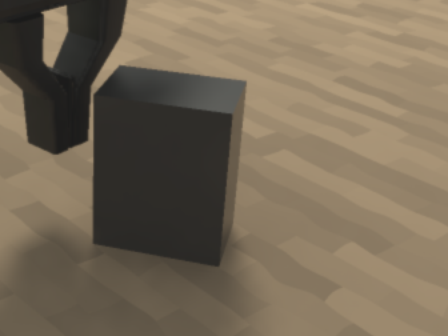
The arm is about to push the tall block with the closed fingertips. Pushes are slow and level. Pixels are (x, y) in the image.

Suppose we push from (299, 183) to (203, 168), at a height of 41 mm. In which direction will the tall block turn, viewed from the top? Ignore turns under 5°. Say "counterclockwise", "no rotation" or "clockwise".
clockwise
